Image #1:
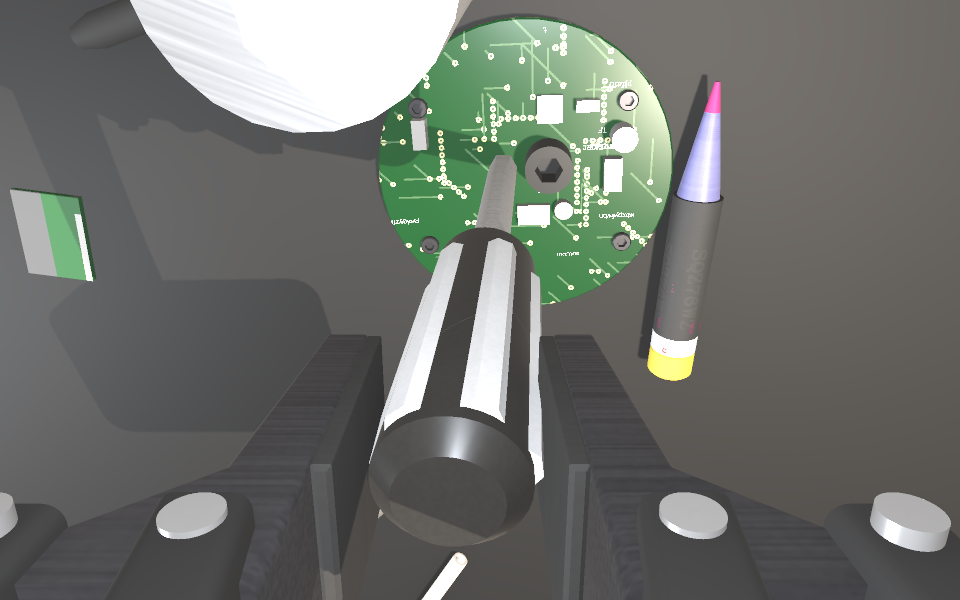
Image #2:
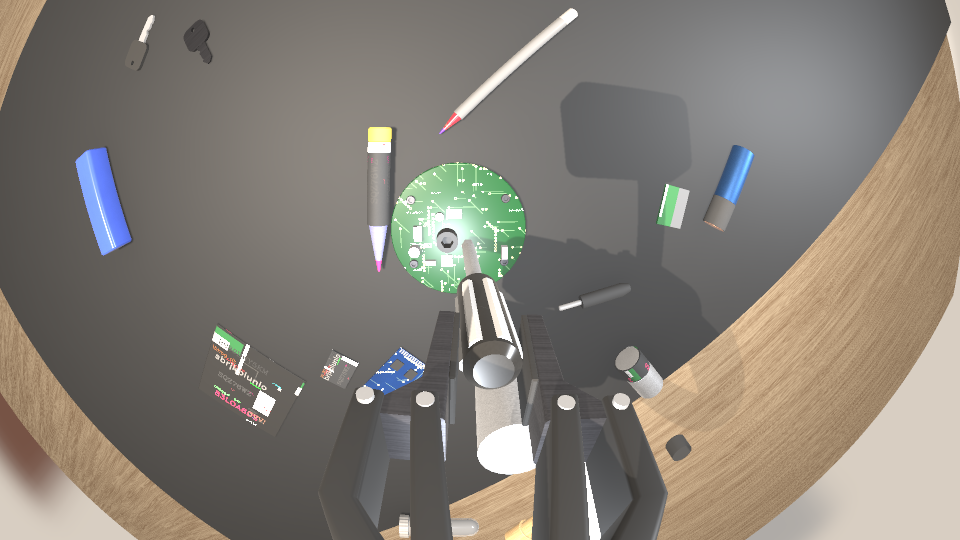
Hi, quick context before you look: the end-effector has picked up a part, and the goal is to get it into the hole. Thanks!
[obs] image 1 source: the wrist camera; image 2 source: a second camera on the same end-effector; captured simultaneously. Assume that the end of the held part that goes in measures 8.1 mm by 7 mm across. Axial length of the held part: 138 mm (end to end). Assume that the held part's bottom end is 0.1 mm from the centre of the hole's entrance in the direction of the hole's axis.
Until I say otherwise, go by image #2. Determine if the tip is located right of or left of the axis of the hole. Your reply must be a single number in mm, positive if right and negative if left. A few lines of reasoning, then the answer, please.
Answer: Tip at (467, 244), hole at (447, 242)
Gap along the axis ≈ 0.1 mm
Pushed straight in, it lands at (467, 244)
Its miss has a component of 20.3 px right
Scale that way ≈ 1.54 px/mm
Offset = 20.3 / 1.54 = 13.2 mm
Answer: 13.2

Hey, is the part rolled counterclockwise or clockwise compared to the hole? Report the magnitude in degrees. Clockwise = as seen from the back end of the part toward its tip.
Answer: clockwise, 3°

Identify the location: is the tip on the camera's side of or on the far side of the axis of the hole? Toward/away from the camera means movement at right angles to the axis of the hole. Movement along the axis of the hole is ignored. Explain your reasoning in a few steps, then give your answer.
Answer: Image #2: tip at (467, 244), hole at (447, 242)
Image #1: tip at (503, 166), hole at (548, 170)
Let g be the gap along the axis, d the offset away from image #2's camera, and s the offset to the right in image #2
s ≈ 13.2 mm
In image #2 it looks 1.6 mm out along the axis: 0.28 g + 0.96 d - 0.1 s = 1.6
In image #1 it looks -2.4 mm out along the axis: 0.27 g - 0.96 d + 0.03 s = -2.4
Solving: g = 0.2 mm, d = 3.0 mm
Answer: far side

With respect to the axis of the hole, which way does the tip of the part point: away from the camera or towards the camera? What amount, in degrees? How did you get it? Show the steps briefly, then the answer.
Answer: Tip at (467, 244)
50 mm back along its center line: (473, 271)
If it were straight, that would be at (473, 271)
The difference has a component of 0.0 px away from the camera
At about 1.79 px/mm, that's 0.0 / 1.79 = 0.0 mm
Its back end leans asin(0.0 / 50) = 0° that way
Answer: 0°

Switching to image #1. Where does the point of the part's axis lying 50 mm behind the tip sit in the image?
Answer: (493, 224)

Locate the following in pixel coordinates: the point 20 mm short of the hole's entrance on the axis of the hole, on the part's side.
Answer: (550, 190)

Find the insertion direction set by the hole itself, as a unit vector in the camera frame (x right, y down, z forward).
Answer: [0.08, -0.45, 0.89]

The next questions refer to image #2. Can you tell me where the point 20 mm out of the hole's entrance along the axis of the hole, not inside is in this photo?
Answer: (447, 251)

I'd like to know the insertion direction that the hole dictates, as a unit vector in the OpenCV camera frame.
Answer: [-0.08, -0.34, 0.94]

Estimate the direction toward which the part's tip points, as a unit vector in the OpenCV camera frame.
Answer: [-0.08, -0.34, 0.94]

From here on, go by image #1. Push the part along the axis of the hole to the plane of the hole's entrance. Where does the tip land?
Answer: (503, 166)
